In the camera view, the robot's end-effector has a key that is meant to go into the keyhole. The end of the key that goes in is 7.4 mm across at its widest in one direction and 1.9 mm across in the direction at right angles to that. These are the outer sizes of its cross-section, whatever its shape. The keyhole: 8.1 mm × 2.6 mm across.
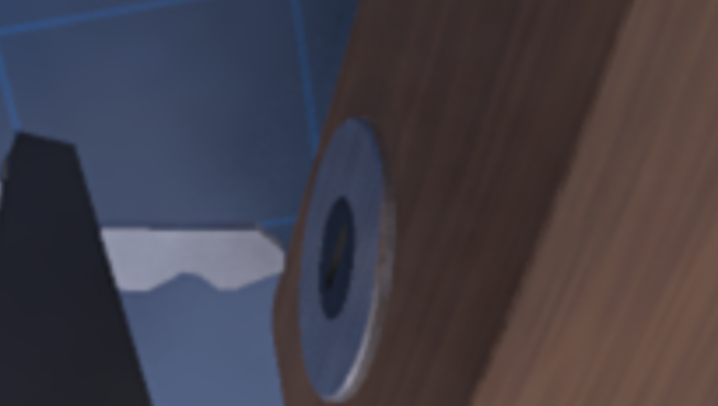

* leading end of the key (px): (283, 257)
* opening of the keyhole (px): (336, 258)
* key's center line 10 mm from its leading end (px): (190, 257)
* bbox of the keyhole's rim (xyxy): [325, 221, 347, 294]
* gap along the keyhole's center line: 5.5 mm
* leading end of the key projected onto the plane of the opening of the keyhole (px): (333, 261)
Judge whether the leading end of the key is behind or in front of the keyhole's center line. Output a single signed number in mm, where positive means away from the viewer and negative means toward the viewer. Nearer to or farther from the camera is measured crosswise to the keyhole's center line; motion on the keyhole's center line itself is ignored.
1.2
